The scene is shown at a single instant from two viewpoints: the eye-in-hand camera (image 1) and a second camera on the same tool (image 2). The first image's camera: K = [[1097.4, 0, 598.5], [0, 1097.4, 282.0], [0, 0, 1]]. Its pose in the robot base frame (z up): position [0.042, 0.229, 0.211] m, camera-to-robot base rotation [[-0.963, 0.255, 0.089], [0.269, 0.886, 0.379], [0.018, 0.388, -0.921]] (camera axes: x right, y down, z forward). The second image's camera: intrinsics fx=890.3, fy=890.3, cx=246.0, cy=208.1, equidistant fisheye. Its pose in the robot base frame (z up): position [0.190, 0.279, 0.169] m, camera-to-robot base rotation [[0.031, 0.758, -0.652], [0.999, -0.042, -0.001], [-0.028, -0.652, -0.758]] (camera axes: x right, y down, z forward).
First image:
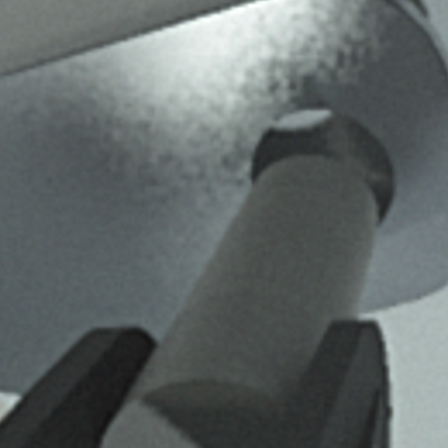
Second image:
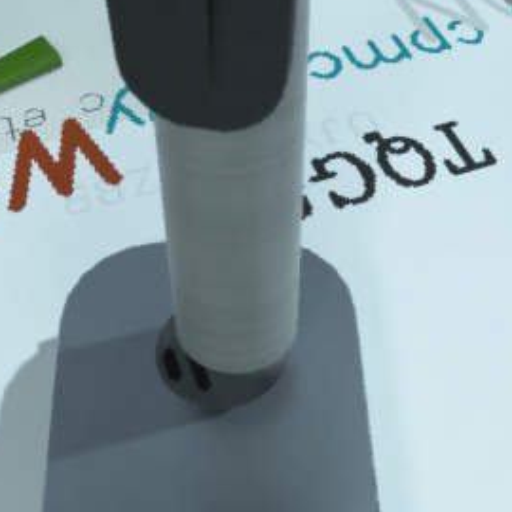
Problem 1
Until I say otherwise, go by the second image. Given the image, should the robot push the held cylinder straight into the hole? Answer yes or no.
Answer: No. Tilt the held cylinder's tail end 5° closer to the camera, pivoting on its leading end. Shift the held cylinder 3 mm left. Then slide it straight in.

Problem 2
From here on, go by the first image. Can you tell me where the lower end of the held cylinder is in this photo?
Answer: (312, 216)

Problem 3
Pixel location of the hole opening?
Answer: (322, 180)

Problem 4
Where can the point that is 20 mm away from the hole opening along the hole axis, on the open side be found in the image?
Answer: (296, 218)

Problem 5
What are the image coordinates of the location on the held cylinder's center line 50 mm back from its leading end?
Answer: (262, 345)

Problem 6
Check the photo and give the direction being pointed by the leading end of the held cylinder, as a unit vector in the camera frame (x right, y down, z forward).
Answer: [-0.11, -0.38, 0.92]

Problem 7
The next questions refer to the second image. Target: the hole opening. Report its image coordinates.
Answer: (221, 350)

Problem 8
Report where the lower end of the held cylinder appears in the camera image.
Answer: (236, 324)

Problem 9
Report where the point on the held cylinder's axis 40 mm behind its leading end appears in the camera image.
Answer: (230, 153)

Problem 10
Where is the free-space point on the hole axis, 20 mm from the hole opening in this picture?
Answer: (215, 289)

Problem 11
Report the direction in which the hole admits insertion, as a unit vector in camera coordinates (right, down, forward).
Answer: [0.03, 0.65, 0.76]

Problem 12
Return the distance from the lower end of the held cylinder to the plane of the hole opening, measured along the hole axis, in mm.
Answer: 10 mm

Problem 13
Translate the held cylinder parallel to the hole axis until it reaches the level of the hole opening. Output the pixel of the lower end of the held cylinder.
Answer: (238, 353)

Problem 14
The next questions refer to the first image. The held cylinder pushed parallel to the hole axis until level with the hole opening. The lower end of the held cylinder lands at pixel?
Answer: (325, 198)
